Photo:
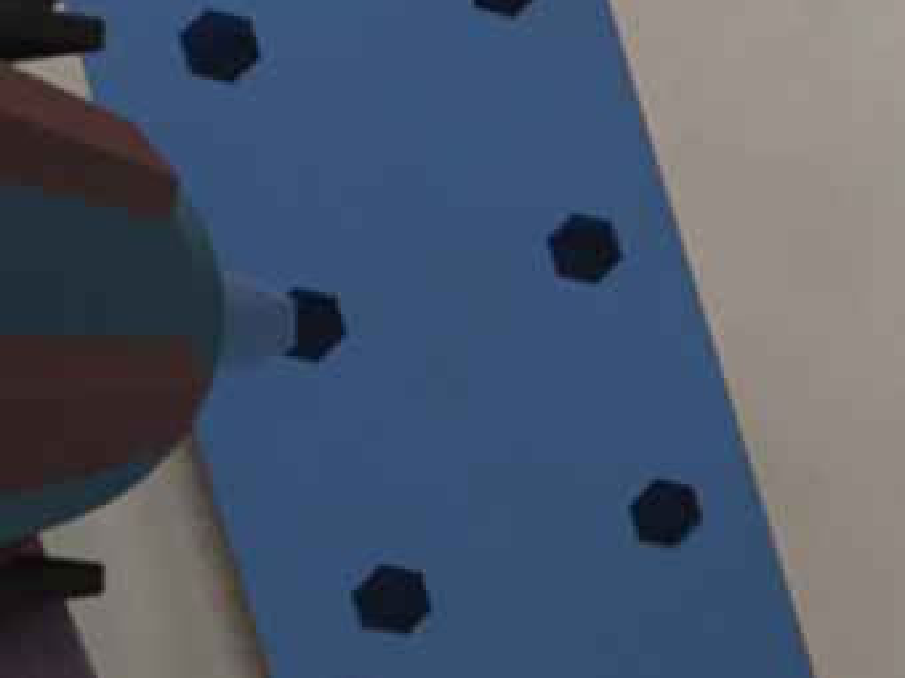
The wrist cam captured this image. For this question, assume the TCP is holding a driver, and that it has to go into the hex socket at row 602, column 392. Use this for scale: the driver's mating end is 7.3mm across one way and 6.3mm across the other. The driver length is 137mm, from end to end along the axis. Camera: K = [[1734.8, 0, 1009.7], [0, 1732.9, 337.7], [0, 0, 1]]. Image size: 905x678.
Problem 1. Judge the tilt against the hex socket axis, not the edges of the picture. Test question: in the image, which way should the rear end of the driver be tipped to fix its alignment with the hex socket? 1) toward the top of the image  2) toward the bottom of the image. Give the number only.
1
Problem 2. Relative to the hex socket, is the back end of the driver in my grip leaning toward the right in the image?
No
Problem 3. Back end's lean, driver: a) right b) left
b
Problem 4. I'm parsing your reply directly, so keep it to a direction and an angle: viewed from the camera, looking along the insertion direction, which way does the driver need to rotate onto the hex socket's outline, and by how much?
counterclockwise 17°
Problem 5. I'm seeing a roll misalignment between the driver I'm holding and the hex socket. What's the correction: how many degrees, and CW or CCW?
17° CCW
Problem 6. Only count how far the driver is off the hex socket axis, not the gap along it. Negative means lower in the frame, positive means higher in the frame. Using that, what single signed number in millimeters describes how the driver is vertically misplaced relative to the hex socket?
+24.7 mm
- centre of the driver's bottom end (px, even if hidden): (254, 324)
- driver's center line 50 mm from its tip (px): (70, 316)
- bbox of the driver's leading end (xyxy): [218, 287, 290, 360]
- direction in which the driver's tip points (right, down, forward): [-0.23, 0.00, 0.97]
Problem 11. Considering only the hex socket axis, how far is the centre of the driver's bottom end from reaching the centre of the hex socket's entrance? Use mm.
Unclear from nearly end-on: roughly 19 to 37 mm. A side view would help.
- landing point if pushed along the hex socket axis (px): (295, 341)
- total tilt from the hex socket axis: 4°
